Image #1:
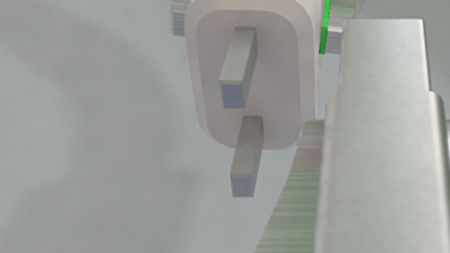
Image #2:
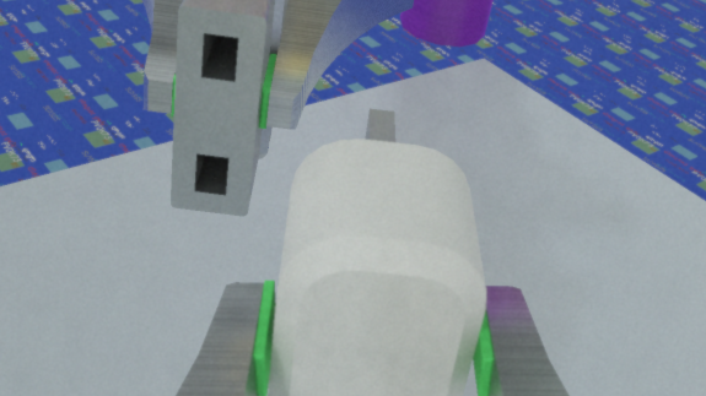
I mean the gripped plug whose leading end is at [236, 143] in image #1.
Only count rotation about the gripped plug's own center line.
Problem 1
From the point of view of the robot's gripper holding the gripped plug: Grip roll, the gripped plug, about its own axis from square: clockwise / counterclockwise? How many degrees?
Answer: Clockwise, 6°
